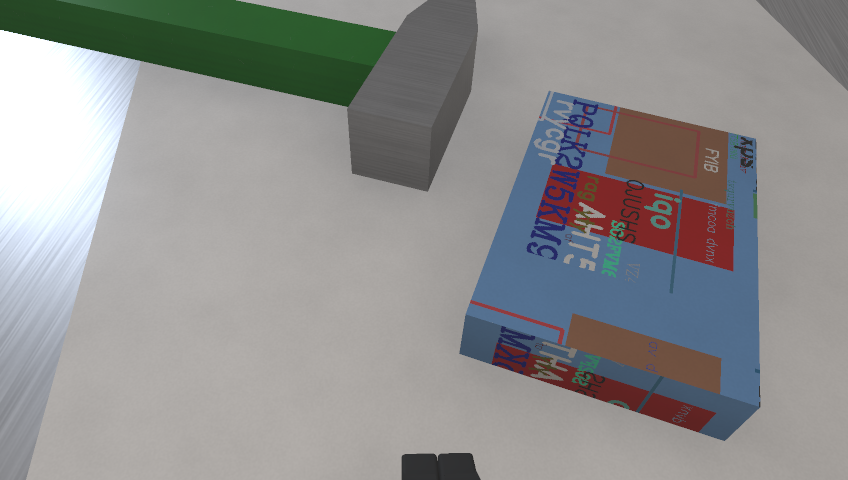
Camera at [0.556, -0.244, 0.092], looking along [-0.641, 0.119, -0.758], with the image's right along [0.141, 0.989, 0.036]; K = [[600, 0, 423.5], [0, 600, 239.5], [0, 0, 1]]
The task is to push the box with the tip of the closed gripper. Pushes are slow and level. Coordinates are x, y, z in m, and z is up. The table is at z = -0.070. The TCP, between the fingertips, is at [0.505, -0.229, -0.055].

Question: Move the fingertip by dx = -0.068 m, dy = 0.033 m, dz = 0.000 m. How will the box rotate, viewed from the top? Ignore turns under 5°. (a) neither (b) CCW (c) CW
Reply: c

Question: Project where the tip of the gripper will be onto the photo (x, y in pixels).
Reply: [506, 241]

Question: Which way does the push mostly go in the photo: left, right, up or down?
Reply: up

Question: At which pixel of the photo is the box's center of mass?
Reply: [621, 236]
